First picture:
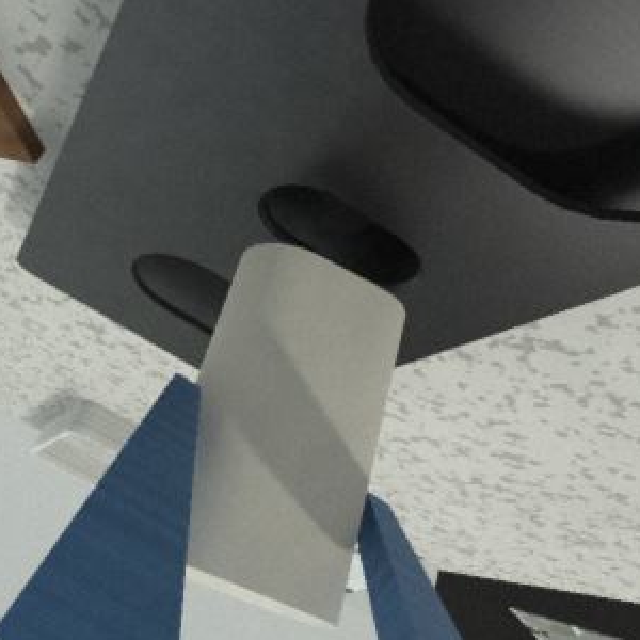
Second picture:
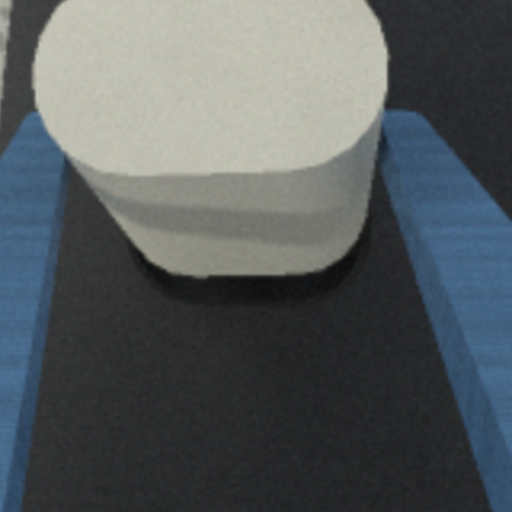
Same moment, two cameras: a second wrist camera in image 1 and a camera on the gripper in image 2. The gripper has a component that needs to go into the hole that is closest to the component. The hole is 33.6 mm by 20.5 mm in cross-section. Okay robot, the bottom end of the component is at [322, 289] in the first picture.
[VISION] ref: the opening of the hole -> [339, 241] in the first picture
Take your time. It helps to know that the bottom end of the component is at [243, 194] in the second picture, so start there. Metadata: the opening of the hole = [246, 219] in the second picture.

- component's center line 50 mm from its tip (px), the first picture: [242, 567]
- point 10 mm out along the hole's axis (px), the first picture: [323, 283]
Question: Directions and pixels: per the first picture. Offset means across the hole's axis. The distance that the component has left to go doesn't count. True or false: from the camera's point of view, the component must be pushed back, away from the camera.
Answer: False
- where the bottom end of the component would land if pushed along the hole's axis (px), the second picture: [241, 212]
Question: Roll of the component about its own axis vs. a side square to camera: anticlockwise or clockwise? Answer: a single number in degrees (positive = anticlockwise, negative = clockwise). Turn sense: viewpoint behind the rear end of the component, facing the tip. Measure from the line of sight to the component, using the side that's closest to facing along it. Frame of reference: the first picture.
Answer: -22
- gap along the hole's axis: 10.6 mm
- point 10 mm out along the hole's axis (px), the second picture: [248, 204]
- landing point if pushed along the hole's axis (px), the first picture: [339, 245]
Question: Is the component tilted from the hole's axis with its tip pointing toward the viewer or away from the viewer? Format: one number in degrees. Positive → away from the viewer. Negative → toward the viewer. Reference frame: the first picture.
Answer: -1
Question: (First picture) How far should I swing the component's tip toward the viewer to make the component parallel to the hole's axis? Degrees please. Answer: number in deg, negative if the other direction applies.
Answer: -1
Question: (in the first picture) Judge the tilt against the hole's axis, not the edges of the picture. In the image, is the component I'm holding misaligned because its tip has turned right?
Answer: No
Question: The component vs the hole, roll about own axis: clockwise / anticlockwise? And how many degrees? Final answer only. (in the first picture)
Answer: anticlockwise, 1°
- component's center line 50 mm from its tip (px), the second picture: [210, 74]
